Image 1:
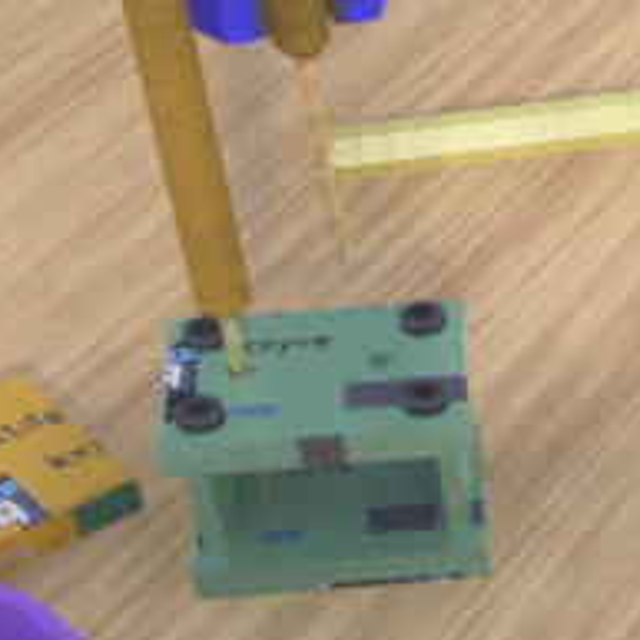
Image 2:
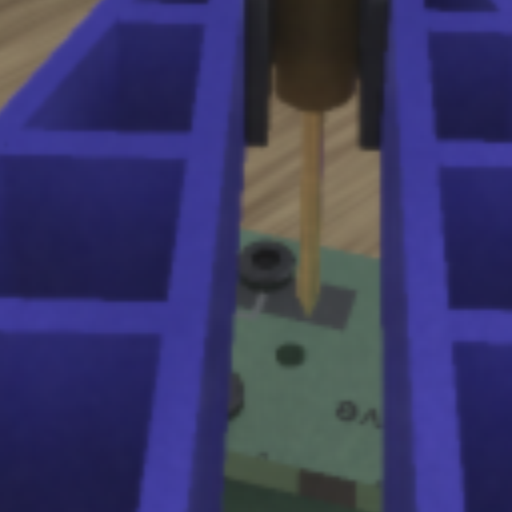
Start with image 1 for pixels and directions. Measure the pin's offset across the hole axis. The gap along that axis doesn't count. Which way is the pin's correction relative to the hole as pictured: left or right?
Right

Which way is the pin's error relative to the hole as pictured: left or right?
Left

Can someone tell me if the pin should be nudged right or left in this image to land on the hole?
It should be nudged right.

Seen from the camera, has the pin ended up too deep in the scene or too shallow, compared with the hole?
Too deep

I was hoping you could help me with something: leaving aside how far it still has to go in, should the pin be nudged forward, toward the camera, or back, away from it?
forward
